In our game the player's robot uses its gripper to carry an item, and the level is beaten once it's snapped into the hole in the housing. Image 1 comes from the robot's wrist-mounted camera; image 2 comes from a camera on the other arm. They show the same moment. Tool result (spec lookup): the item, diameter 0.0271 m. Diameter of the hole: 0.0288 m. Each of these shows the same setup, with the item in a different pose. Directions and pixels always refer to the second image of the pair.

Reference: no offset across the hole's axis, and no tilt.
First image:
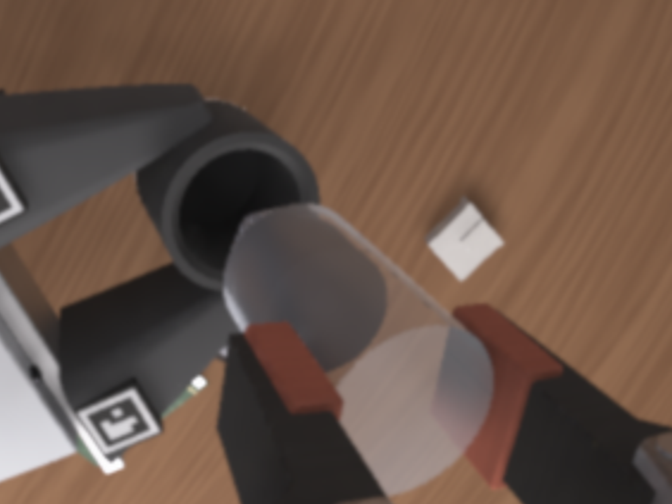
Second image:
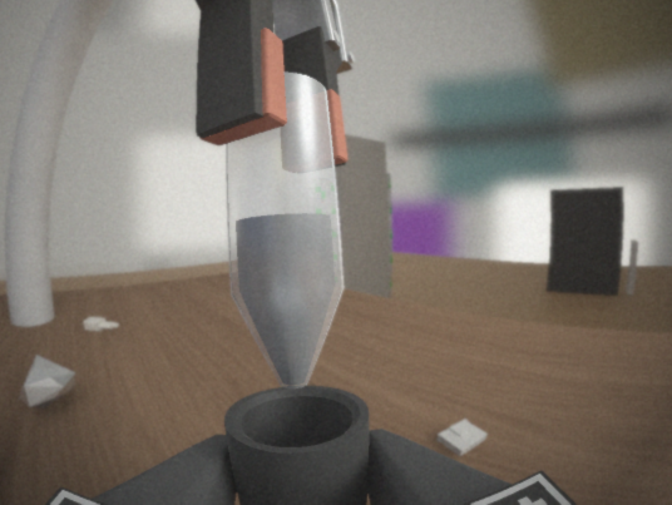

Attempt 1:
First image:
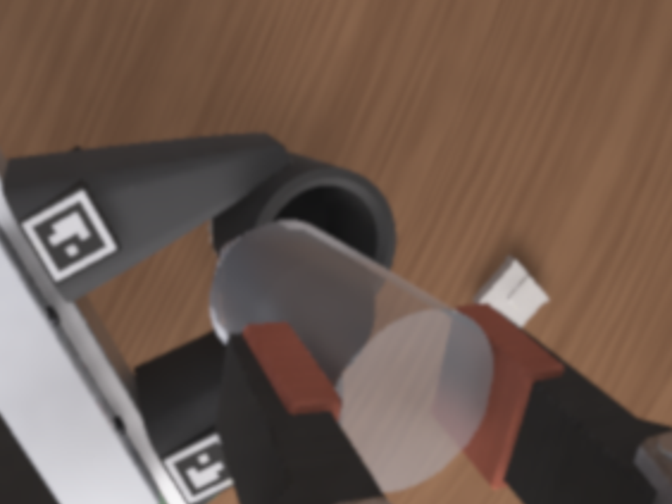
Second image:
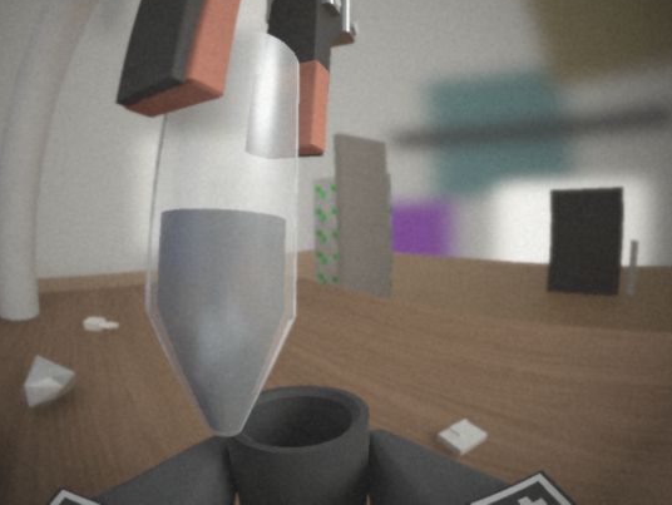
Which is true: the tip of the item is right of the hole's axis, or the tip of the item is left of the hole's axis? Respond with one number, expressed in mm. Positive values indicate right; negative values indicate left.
-16.3
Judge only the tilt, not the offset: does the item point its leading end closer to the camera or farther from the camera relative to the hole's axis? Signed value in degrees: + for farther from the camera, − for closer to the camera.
-1
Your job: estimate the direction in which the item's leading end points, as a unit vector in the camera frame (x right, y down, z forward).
[-0.01, 0.98, -0.19]

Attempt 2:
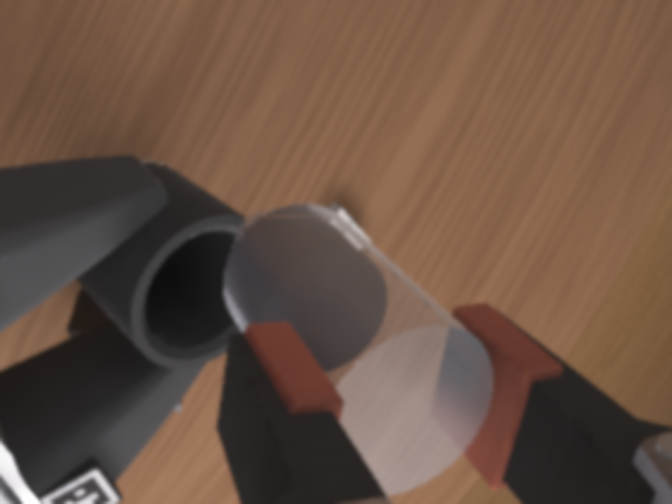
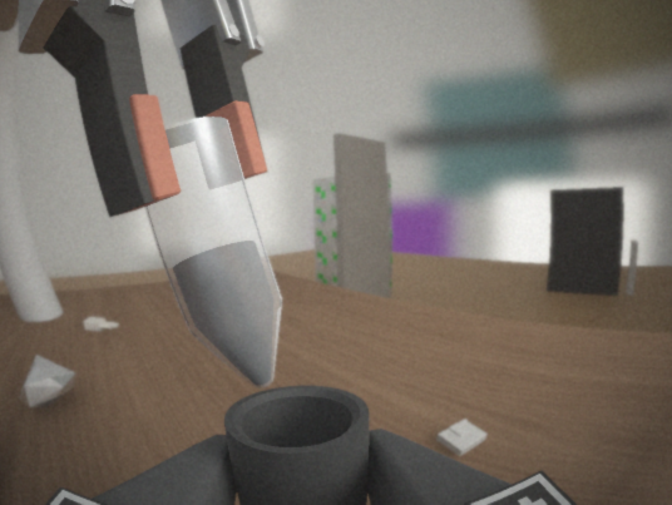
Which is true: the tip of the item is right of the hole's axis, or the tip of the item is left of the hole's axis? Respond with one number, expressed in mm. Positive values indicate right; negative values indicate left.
-8.4
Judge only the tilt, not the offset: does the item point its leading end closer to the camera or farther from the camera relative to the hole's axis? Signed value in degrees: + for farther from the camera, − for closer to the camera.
+13
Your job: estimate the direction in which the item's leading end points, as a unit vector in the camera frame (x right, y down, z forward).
[0.28, 0.96, 0.09]

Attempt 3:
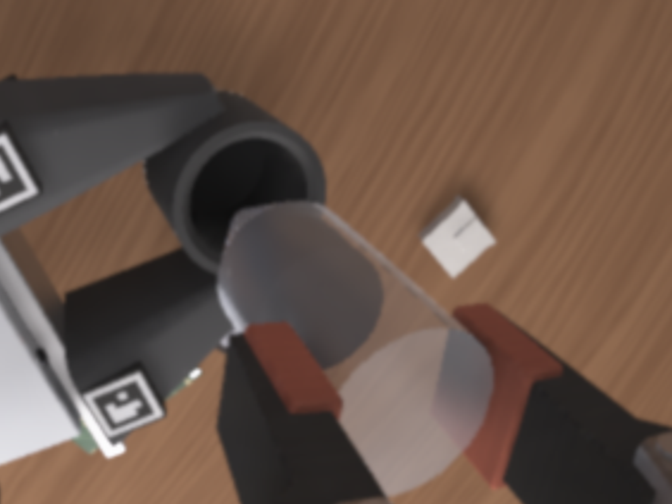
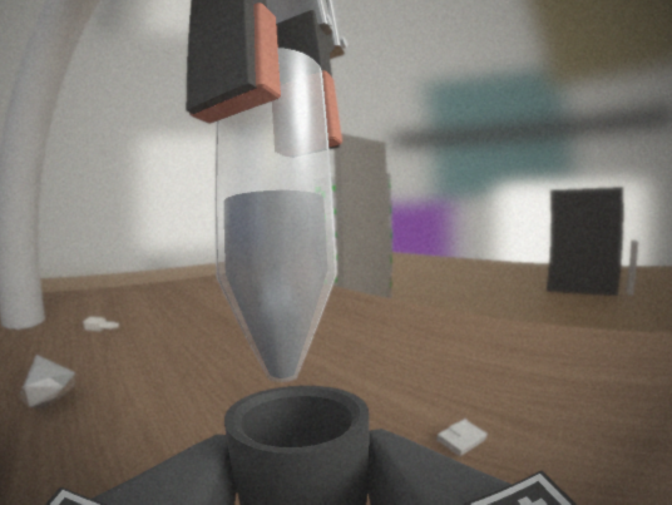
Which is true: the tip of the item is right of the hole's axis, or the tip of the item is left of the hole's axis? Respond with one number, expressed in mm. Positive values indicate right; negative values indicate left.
-2.7
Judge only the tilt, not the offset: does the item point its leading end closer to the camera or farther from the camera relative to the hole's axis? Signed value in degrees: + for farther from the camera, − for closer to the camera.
-1
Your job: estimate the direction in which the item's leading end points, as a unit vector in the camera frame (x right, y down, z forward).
[0.05, 0.98, -0.17]

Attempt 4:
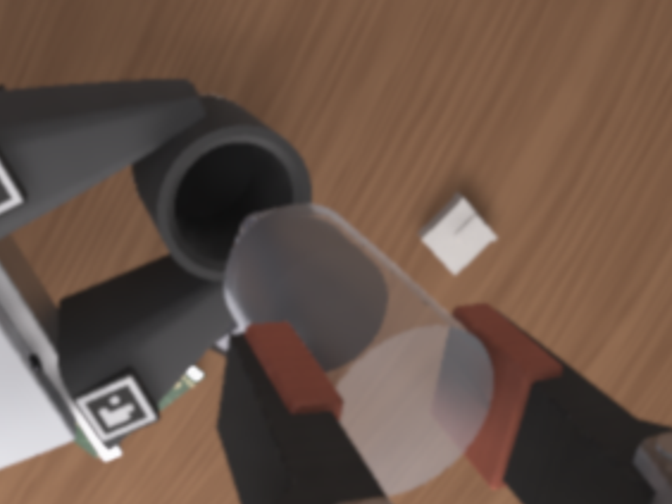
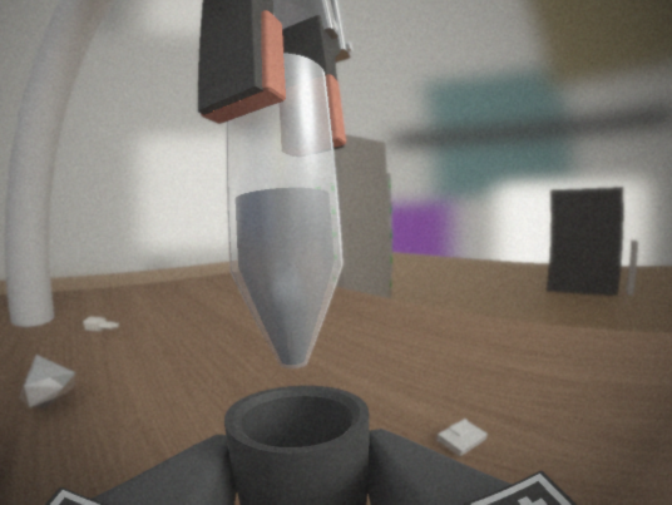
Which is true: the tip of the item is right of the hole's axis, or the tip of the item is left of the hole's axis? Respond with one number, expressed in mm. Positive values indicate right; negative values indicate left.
+0.2
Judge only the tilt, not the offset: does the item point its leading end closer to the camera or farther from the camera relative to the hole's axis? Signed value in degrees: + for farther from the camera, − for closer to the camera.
0
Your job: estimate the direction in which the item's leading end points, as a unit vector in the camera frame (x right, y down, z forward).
[0.06, 0.99, -0.16]
